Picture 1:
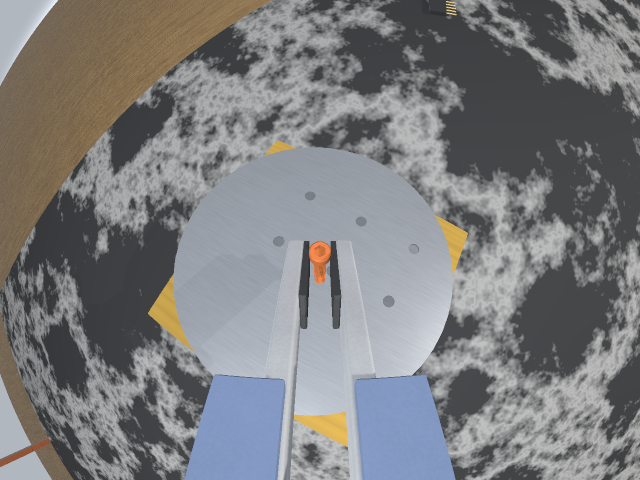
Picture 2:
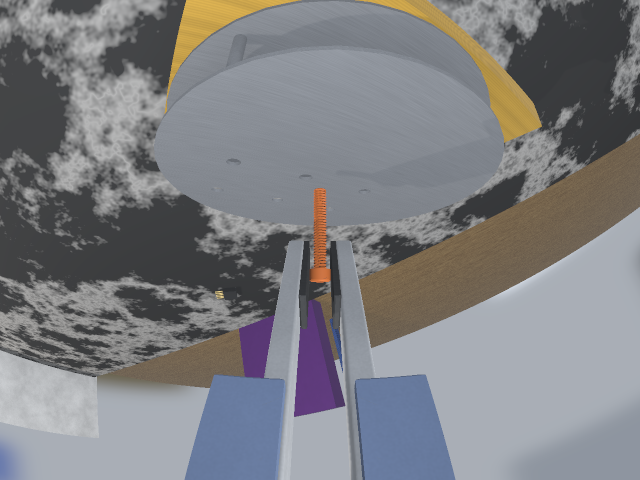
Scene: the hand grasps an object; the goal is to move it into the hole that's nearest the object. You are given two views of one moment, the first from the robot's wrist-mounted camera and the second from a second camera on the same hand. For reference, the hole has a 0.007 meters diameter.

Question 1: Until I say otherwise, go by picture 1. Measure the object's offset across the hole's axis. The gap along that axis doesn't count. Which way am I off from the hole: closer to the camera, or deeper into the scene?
Closer to the camera.
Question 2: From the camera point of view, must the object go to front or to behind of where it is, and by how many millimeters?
To behind, 8.3 mm
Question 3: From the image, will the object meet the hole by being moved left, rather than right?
No
